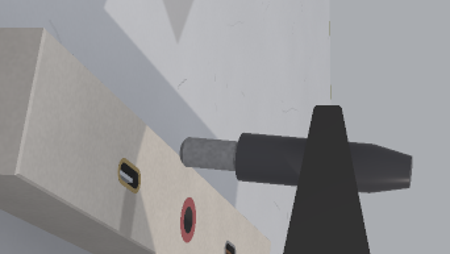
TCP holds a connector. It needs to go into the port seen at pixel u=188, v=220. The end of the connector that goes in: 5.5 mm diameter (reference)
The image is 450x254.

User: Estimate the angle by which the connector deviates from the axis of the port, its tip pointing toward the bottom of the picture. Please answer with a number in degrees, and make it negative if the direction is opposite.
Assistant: -4
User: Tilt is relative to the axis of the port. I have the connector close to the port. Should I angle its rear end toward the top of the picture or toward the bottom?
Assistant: Top
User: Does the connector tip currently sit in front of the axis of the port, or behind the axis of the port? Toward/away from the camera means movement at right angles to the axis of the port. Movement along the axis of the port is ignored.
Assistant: in front
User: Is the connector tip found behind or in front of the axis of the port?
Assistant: in front
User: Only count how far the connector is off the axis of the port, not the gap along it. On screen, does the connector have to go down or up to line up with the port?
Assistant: Down
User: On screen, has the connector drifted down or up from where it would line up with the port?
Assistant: Up
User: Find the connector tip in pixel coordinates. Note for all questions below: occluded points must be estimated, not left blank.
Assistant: [183, 151]
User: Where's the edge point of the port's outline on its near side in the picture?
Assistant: [183, 220]
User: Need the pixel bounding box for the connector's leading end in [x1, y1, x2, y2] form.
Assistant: [179, 141, 186, 161]
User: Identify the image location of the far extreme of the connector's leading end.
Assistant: [186, 152]
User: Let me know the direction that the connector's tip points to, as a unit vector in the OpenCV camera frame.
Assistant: [-0.99, -0.09, 0.12]
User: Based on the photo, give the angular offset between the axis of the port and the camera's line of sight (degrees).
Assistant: 71
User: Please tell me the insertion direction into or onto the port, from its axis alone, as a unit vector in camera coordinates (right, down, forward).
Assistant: [-0.99, -0.02, 0.15]
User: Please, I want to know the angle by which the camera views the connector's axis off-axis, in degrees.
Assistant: 72
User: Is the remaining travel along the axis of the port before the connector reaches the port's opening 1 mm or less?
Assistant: no
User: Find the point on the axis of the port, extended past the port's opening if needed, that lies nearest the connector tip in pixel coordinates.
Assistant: [226, 221]
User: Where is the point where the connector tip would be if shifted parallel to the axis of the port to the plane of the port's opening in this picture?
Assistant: [138, 150]
